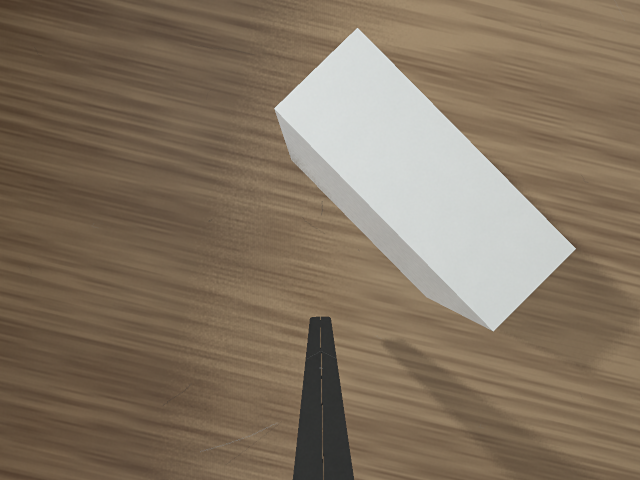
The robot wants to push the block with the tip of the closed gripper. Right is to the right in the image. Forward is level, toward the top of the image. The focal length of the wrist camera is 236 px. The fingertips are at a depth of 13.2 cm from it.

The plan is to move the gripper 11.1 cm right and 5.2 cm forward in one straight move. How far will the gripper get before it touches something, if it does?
About 5.5 cm

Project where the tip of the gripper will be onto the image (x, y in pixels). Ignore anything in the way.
[517, 225]
